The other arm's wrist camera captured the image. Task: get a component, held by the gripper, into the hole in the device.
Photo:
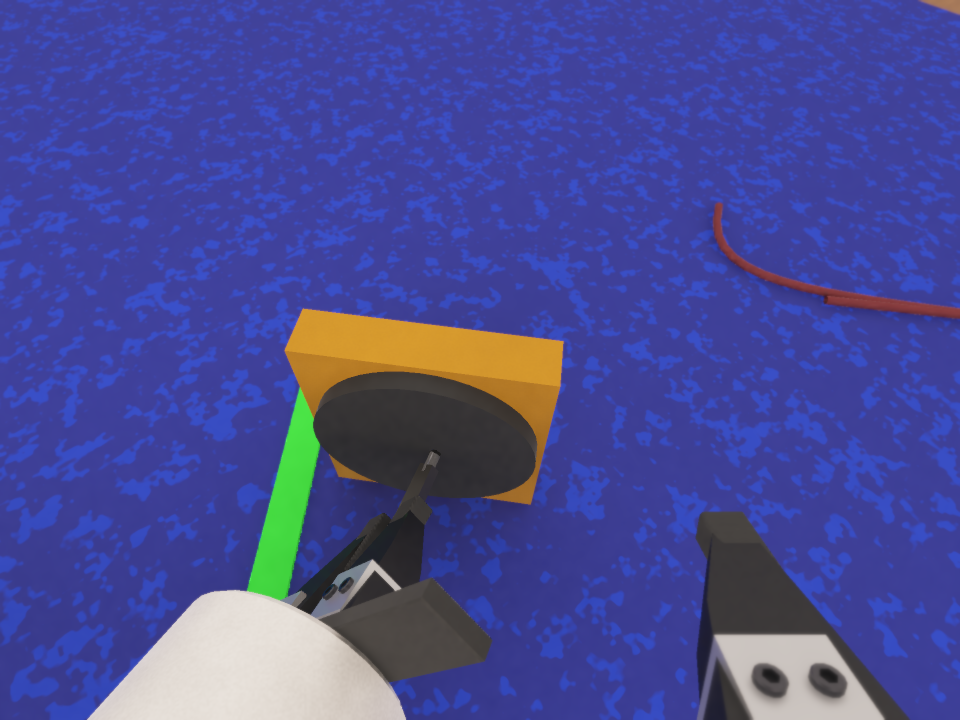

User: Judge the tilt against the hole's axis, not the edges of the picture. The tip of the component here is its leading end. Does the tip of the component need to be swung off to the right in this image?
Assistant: No.

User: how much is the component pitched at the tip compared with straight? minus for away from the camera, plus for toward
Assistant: +7°

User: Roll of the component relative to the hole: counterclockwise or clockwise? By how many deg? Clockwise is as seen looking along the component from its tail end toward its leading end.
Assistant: Unclear from this view: probably between 13° counterclockwise and 51° counterclockwise. I'd look again from closer, or from another side.

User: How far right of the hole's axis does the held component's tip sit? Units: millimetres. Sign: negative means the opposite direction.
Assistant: 0.2

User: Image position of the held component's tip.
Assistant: [435, 454]

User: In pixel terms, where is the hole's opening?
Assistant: [435, 453]

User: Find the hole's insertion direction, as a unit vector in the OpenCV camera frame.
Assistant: [0.14, -0.80, 0.59]

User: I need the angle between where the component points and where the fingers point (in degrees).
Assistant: 26°

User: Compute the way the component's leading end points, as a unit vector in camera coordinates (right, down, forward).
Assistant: [0.37, -0.80, 0.48]

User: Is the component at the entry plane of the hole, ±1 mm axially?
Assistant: Yes

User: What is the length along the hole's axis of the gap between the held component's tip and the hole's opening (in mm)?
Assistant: 0.6 mm

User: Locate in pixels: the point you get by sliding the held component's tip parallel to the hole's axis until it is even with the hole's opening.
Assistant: [435, 453]

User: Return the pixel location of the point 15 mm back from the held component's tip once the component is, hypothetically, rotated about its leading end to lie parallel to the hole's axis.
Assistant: [427, 491]

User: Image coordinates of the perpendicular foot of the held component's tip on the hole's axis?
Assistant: [434, 454]

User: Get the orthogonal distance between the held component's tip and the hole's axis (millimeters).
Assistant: 0.2 mm
